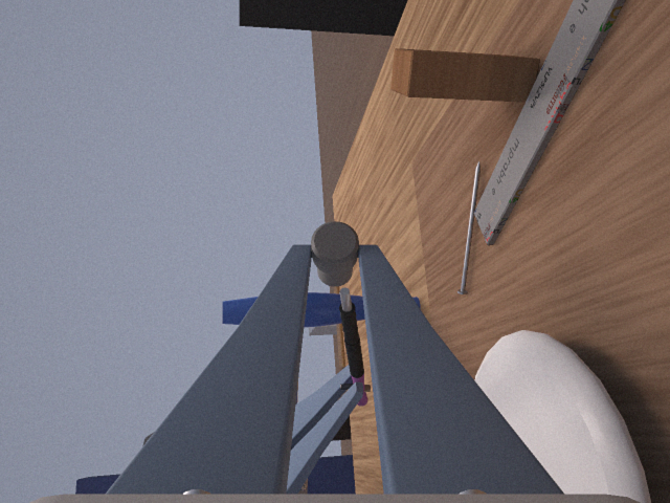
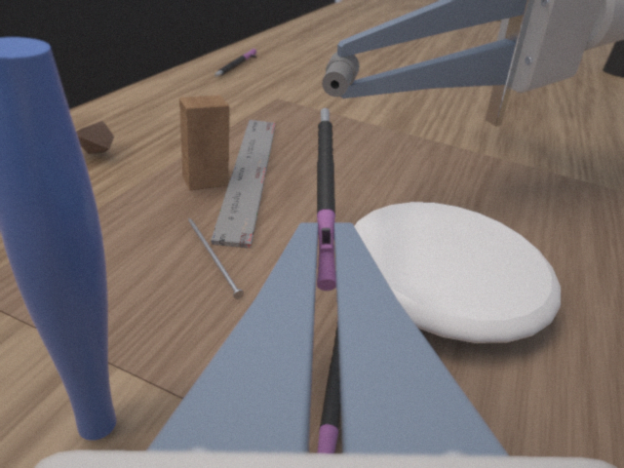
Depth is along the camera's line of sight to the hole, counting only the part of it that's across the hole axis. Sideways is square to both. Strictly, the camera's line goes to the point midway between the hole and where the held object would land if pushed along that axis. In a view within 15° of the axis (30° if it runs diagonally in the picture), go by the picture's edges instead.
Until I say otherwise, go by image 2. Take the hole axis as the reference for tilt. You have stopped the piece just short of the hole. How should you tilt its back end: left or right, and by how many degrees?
Left, 15°
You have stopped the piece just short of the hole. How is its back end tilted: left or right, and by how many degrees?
Right, 15°
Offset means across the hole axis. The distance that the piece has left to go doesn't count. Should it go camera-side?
Yes.
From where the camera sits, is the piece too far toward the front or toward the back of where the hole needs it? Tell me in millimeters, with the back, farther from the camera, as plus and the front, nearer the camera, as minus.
+3.7 mm
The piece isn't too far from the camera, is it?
Yes, it is.
